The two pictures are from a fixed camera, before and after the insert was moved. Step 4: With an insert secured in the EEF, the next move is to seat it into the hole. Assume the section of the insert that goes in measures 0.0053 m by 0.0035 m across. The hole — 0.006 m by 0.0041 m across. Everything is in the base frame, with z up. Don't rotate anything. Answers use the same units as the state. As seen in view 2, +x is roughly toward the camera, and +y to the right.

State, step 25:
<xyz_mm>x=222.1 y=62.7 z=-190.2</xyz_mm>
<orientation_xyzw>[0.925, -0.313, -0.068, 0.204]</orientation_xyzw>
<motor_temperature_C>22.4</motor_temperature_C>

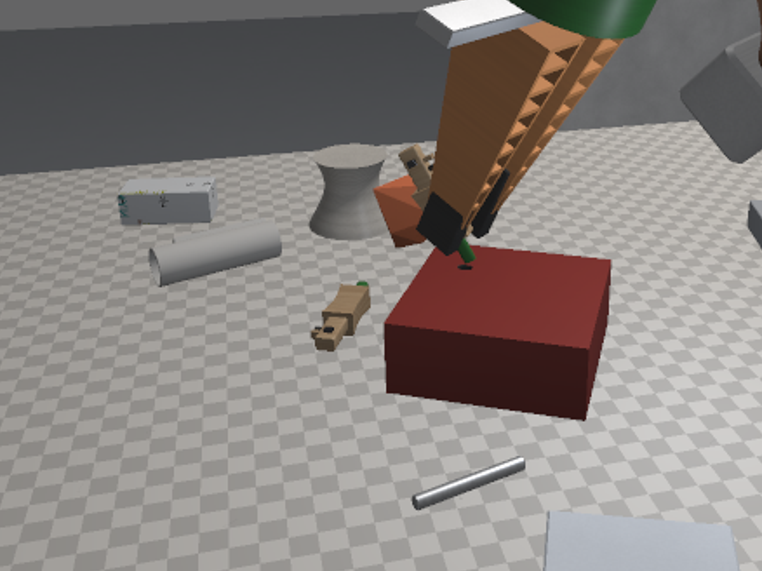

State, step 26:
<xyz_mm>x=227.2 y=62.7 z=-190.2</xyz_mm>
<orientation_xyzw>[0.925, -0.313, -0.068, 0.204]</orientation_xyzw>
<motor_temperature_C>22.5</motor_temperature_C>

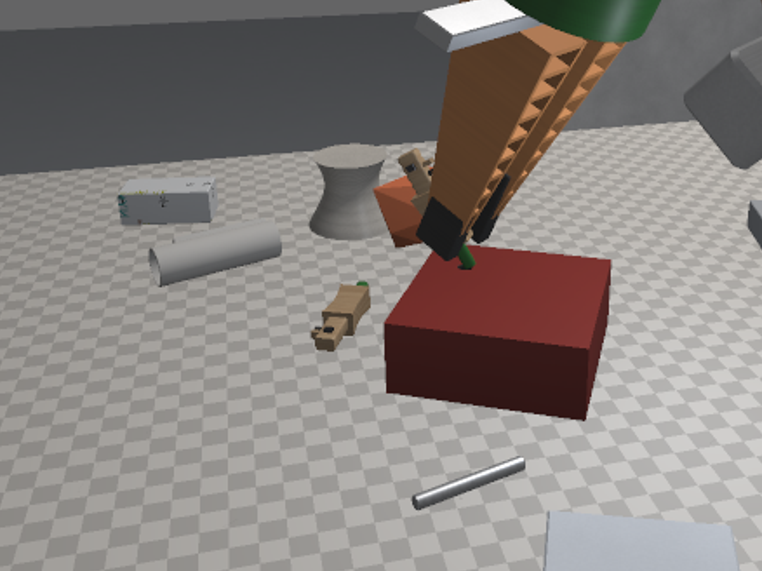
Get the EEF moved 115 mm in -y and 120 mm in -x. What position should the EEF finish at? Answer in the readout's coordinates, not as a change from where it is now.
x=107.2 y=-52.3 z=-190.2
